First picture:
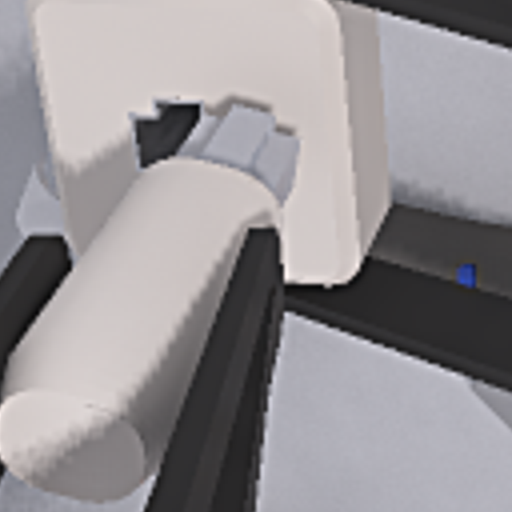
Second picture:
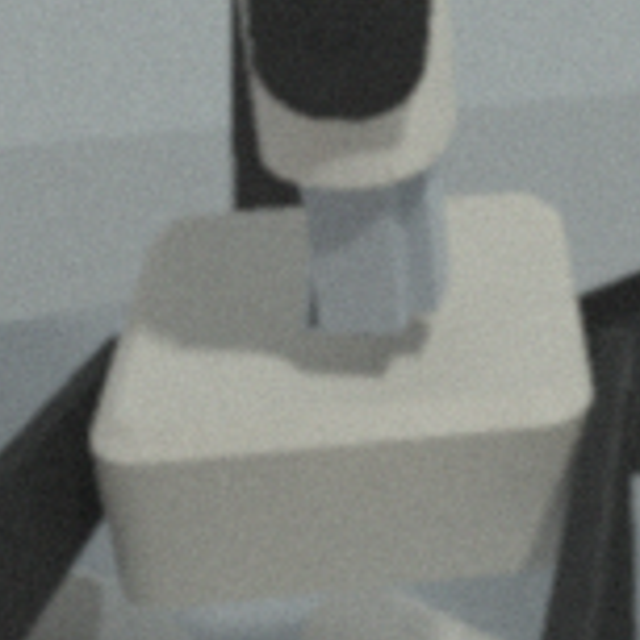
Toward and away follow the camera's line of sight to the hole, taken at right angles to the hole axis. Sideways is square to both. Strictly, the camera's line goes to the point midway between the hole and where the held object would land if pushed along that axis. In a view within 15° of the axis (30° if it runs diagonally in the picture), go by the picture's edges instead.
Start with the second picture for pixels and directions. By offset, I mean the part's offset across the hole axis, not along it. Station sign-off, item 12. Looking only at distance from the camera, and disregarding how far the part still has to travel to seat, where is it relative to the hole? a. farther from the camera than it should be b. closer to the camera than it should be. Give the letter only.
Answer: b

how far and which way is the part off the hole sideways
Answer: 2.4 mm right

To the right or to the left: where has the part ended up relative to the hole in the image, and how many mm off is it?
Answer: To the right, 2.4 mm

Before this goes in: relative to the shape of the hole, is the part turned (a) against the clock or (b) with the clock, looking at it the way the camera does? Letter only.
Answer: b

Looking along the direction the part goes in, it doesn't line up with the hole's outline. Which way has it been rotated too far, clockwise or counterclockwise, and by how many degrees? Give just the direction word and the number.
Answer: clockwise 14
